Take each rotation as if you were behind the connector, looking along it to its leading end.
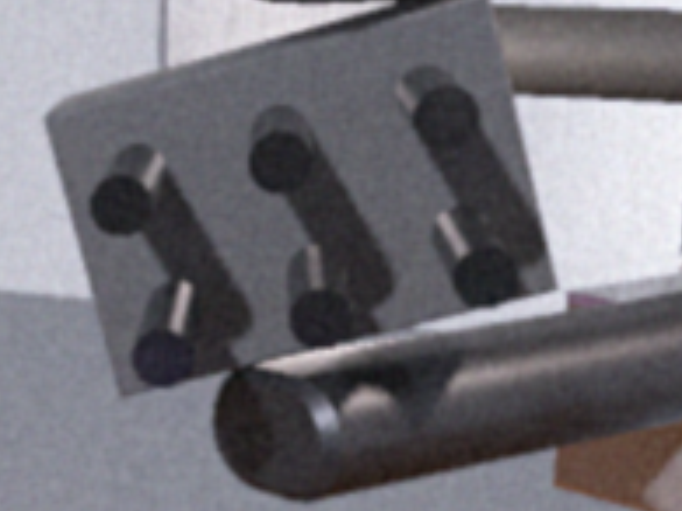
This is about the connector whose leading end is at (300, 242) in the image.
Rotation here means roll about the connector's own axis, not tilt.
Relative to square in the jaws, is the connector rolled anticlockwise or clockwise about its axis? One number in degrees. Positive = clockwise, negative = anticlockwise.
16.2
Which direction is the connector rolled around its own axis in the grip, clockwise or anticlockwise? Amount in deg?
clockwise, 16.2°
